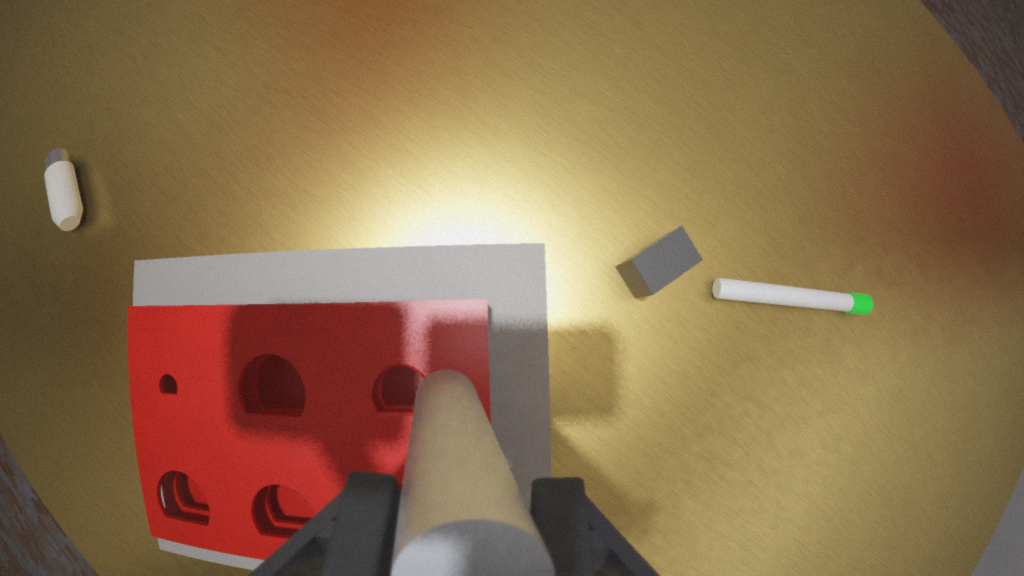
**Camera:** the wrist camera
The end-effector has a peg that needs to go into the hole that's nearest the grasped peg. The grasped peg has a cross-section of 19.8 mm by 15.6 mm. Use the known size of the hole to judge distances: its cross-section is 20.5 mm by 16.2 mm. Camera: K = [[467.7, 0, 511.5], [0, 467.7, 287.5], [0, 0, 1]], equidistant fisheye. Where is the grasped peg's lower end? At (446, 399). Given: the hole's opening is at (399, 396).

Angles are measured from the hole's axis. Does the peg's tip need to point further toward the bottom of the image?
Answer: Yes
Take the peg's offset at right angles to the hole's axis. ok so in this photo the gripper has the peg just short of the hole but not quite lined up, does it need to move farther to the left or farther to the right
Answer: farther to the left
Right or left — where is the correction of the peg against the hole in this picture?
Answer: Left
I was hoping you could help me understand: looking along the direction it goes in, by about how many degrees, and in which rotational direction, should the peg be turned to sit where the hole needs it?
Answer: 2° counterclockwise
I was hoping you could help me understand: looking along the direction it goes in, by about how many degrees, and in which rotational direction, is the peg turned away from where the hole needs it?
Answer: 2° clockwise
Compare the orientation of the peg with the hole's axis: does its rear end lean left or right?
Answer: Right
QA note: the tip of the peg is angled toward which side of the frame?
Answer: Left
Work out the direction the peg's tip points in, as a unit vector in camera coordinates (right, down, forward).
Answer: [-0.16, 0.00, 0.99]
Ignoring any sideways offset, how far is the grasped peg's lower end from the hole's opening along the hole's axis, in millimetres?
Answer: Can't tell exactly from nearly end-on: roughly 0 to 11 mm. A side view would settle it.
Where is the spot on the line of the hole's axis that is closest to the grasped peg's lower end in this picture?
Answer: (396, 399)
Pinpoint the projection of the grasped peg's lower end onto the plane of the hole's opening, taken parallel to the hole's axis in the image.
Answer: (448, 396)
